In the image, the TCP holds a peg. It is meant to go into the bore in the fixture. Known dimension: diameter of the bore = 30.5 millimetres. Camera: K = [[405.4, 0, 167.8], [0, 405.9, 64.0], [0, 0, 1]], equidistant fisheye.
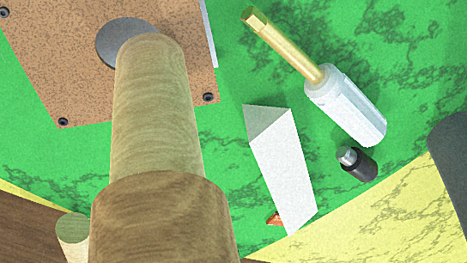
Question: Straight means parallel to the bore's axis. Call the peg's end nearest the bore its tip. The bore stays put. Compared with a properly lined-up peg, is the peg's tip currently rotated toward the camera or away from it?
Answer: The tip is rotated 3.9° away from the camera.
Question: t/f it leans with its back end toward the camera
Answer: true
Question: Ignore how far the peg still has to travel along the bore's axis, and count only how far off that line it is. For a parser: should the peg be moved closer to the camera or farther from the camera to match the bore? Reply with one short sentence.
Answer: It should be moved closer to the camera.
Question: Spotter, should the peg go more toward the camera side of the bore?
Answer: Yes
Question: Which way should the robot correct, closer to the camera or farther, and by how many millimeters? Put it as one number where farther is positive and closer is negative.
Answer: -5.3 mm
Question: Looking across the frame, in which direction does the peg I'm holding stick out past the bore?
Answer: To the right.
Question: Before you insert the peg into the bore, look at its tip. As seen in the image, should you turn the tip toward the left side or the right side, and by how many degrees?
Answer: The right side, 3.5 degrees
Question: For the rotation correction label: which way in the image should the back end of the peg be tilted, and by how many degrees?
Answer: Left, 3.5°
